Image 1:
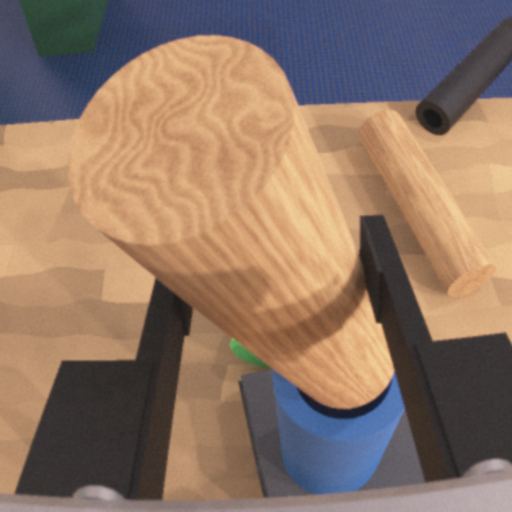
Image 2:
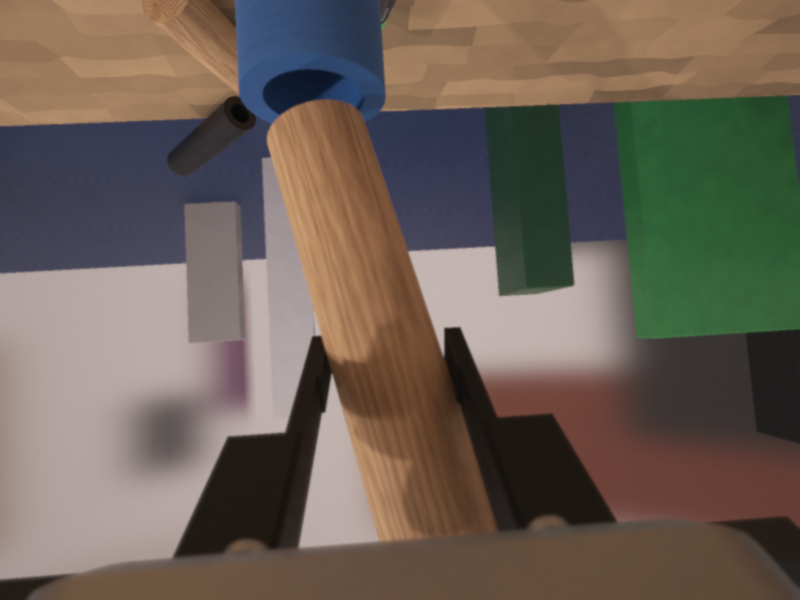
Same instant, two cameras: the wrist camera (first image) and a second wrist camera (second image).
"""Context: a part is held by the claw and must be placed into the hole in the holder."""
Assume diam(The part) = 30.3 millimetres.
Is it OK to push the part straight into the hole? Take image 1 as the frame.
Not yet. Swing the part's back end 11.3 deg right and 11.8 deg farther from the camera, pivoting on its leading end. Then guide it straight in.
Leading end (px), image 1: (345, 358)
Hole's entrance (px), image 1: (343, 372)
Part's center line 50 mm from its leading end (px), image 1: (307, 310)
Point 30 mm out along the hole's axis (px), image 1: (349, 332)
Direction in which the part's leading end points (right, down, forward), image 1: [0.24, 0.48, 0.84]
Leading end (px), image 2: (317, 134)
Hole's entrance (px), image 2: (314, 99)
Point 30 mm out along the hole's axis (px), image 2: (319, 194)
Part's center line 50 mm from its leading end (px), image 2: (363, 284)
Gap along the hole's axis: 11 mm
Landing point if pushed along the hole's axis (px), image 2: (315, 99)
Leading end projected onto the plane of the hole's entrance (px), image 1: (342, 372)
